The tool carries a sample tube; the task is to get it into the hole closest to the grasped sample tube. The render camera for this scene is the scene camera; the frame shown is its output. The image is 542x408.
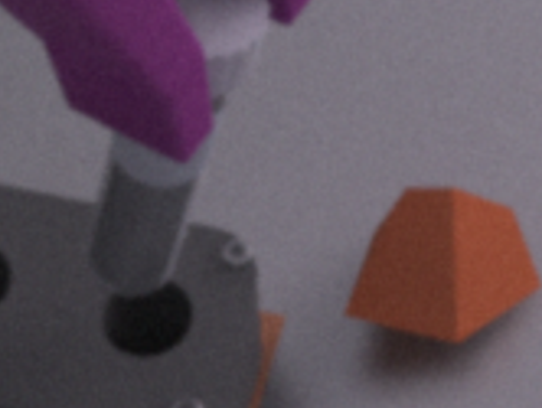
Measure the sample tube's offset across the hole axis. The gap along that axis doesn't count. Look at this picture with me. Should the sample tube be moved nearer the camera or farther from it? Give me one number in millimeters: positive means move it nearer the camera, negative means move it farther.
+3.6 mm
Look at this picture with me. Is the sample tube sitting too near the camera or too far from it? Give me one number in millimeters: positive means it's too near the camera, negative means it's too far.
-3.6 mm
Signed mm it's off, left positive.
1.6 mm
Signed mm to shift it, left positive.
-1.6 mm
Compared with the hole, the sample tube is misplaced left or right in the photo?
Left
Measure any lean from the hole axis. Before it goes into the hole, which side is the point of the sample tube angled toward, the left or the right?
It's angled toward the left.
